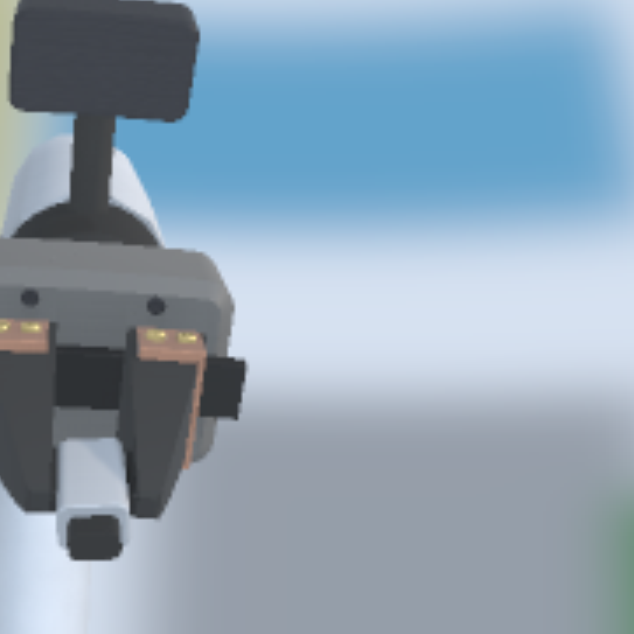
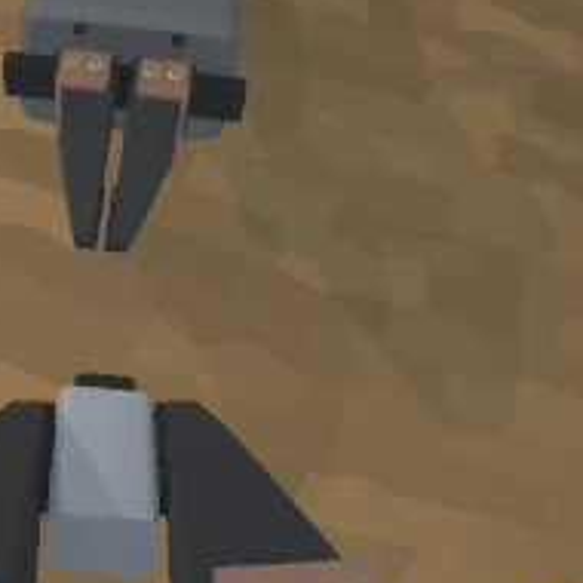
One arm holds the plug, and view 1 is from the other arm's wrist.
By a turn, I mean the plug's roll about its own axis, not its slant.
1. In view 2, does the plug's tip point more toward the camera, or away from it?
Away
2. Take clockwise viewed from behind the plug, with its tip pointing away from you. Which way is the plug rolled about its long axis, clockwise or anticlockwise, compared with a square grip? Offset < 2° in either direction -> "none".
Clockwise
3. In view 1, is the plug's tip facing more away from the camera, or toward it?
Toward
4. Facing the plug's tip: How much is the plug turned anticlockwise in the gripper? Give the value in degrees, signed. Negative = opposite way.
+6.6
